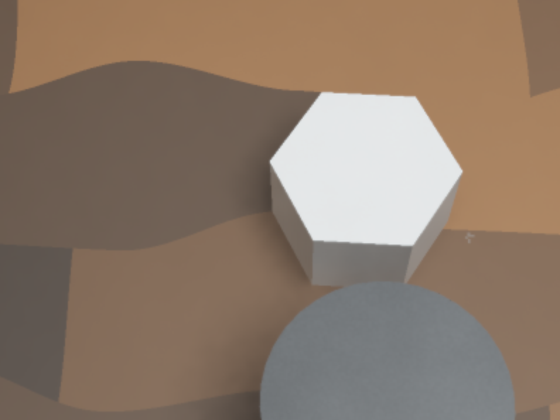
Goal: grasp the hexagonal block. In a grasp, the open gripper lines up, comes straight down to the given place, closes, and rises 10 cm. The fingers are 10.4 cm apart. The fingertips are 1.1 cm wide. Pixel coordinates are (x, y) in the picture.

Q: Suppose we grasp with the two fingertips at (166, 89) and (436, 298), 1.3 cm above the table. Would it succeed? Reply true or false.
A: true
